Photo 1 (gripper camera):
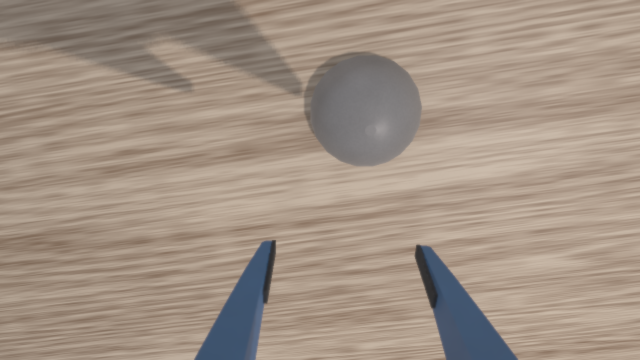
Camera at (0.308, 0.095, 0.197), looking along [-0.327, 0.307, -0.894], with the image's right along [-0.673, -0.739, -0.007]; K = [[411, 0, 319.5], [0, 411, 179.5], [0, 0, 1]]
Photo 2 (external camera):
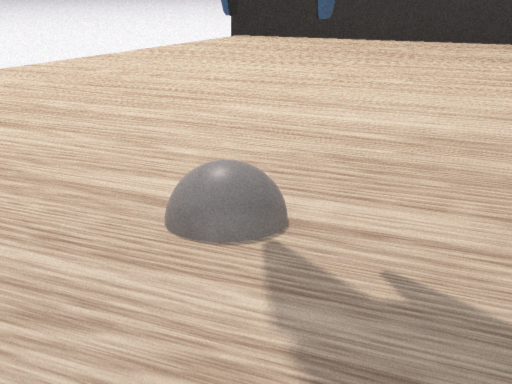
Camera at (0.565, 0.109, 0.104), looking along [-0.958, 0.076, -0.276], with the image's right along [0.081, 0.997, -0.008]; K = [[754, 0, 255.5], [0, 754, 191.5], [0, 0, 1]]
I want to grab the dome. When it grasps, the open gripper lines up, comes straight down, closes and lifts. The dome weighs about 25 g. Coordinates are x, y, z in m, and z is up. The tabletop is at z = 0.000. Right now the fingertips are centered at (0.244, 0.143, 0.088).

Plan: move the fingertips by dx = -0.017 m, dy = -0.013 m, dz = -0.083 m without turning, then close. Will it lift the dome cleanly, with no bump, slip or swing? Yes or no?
No
